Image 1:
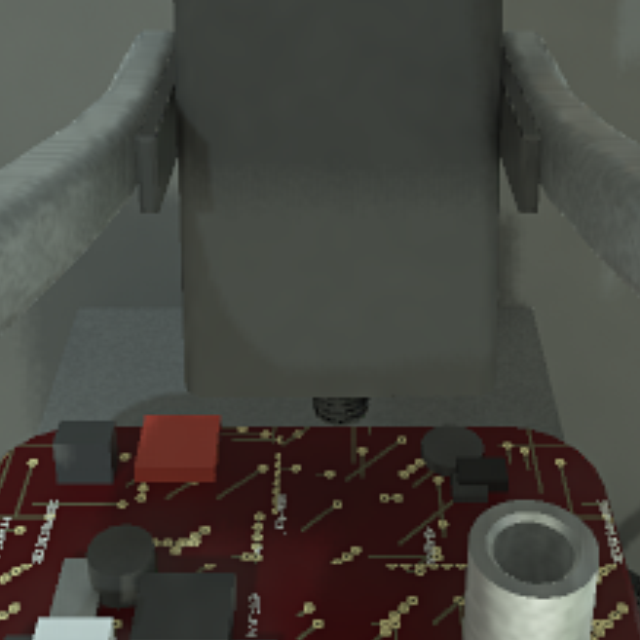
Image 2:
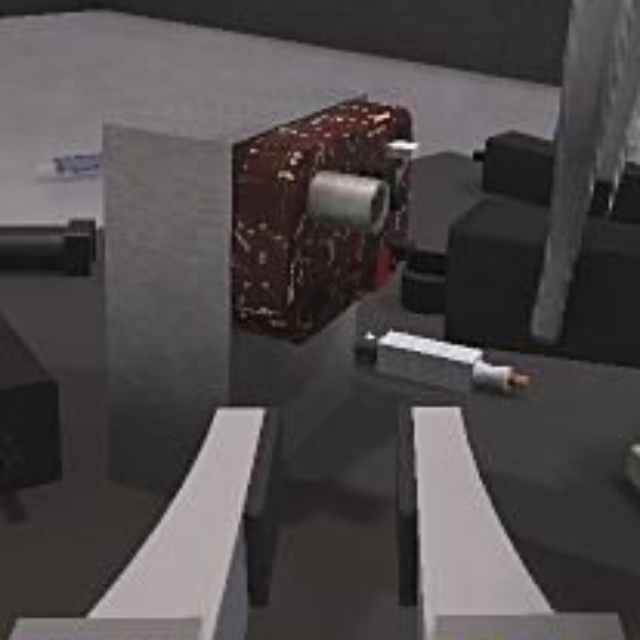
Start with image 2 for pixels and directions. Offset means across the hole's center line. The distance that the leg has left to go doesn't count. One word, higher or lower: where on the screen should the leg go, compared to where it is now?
higher
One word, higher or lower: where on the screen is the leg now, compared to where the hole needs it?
lower
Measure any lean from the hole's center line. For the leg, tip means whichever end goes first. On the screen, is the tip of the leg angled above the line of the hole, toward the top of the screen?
No
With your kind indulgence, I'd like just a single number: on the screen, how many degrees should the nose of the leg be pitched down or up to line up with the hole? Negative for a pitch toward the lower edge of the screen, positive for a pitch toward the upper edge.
+2°
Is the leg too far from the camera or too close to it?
Too far from the camera, by 23 mm.
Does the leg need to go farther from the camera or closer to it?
Closer to the camera, by 23 mm.
